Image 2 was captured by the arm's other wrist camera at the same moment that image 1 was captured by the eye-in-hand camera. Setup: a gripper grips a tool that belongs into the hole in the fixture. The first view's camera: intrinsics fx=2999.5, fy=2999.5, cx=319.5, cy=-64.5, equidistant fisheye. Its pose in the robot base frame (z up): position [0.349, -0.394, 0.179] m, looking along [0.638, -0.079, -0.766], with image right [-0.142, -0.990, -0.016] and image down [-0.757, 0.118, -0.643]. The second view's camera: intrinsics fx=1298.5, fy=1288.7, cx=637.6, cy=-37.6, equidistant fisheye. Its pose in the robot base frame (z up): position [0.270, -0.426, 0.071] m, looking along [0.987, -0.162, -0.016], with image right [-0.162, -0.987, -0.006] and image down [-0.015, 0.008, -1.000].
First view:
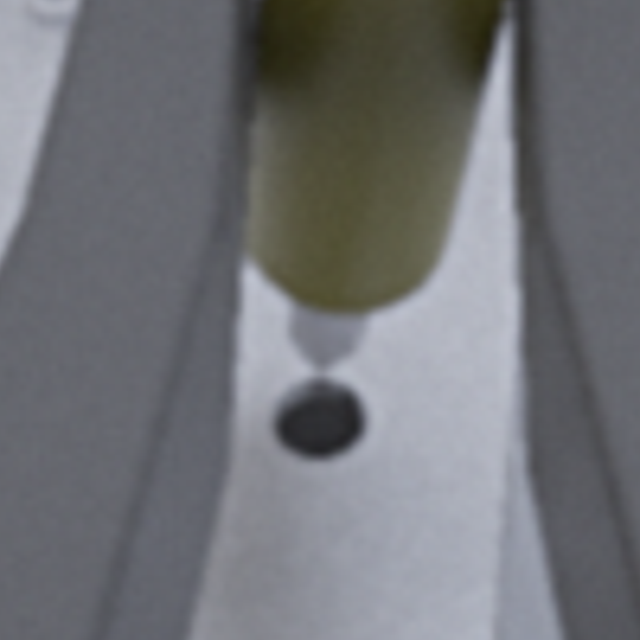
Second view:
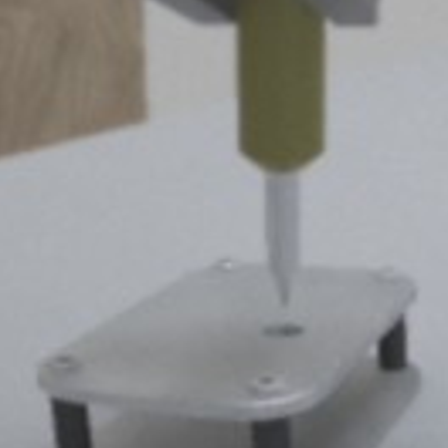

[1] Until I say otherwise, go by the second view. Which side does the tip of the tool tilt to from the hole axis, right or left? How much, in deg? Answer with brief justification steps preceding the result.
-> Tip at [284, 305]
30 mm back along its center line: [281, 103]
If it were straight, that would be at [275, 93]
The difference has a component of 5.1 px right
At about 7.4 px/mm, that's 5.1 / 7.4 = 0.7 mm
Its back end leans asin(0.7 / 30) = 1° that way, so its tip points left
So: Left, 1°
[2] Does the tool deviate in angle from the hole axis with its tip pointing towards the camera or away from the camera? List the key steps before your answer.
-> If it were straight, the tool would be seen about 74° from end-on
It's seen about 62° from end-on
Its back end leans 74 - 62 = 12° towards the camera, so its tip points away from the camera
So: Away
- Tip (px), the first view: [319, 368]
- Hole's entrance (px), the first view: [319, 418]
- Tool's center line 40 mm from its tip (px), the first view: [367, 86]
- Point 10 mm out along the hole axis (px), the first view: [317, 333]
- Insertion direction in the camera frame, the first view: [0.02, 0.64, 0.77]
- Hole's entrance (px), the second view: [283, 331]
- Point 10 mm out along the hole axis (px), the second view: [279, 262]
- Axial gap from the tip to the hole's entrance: 3.3 mm
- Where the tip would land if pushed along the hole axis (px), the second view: [286, 327]
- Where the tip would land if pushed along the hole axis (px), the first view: [320, 396]
